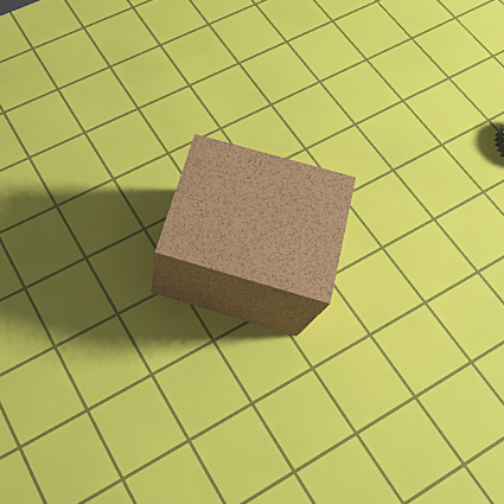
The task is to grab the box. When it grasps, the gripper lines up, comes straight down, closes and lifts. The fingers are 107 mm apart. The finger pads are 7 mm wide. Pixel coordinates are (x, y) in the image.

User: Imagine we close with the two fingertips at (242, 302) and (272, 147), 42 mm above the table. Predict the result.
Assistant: It's held firmly, and lifts cleanly.
